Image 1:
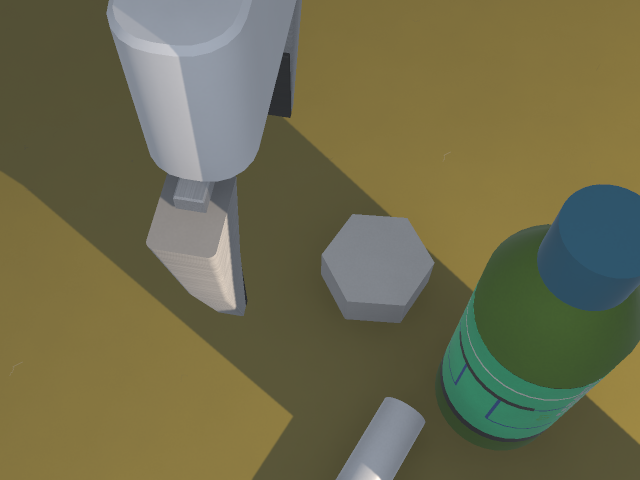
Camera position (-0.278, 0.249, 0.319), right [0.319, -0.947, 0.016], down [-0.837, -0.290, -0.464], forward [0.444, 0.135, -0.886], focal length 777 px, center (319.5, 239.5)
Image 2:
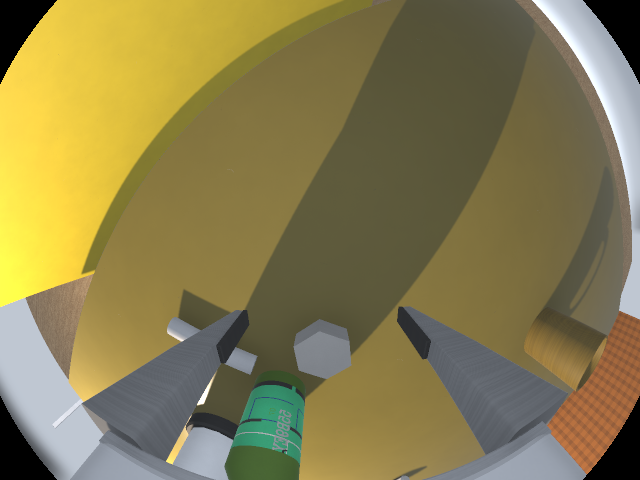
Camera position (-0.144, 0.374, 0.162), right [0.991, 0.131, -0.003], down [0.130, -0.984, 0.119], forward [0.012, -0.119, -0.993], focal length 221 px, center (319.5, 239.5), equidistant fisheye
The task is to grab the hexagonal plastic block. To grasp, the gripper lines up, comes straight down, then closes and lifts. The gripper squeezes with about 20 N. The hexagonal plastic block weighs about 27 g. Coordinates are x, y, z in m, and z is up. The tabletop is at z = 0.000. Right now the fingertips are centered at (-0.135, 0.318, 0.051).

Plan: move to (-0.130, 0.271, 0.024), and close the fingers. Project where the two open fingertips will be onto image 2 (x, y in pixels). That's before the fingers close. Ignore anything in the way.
(266, 355) and (377, 353)

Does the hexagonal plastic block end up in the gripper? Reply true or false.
false

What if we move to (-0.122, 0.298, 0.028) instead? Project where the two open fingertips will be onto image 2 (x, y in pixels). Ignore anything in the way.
(277, 331) and (398, 326)

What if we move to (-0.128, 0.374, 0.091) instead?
(240, 225) and (472, 221)

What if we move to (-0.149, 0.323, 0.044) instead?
(231, 300) and (373, 300)

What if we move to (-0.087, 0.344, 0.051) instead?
(339, 288) and (472, 277)
